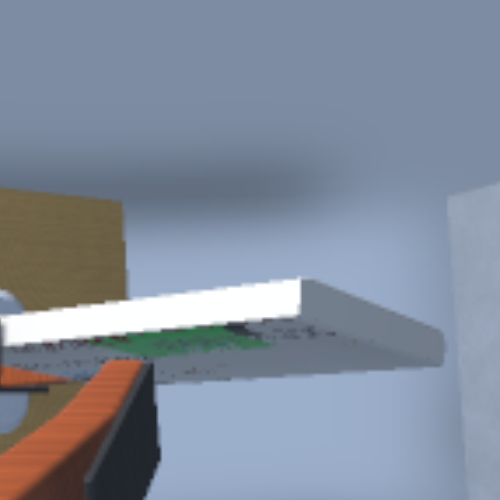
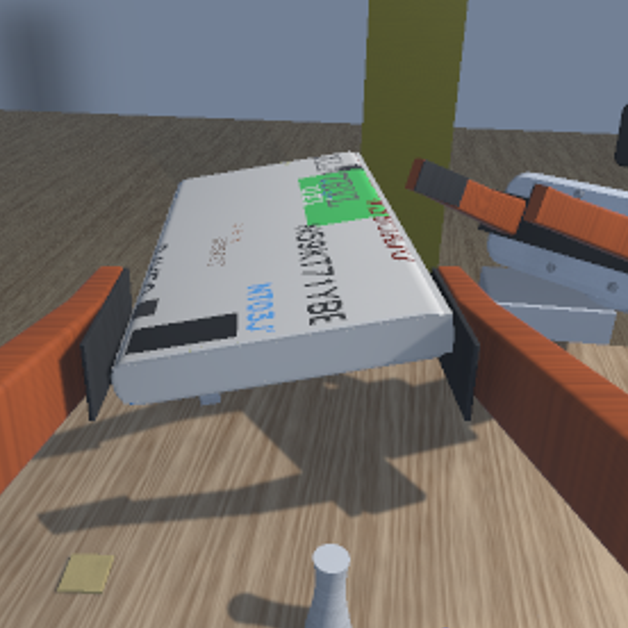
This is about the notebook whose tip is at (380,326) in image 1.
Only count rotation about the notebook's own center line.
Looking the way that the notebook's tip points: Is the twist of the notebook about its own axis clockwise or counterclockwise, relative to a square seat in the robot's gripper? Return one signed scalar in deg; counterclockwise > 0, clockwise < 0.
9
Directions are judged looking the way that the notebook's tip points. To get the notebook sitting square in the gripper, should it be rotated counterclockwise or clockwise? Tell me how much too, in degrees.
Clockwise, 9°
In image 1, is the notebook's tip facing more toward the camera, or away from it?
Toward
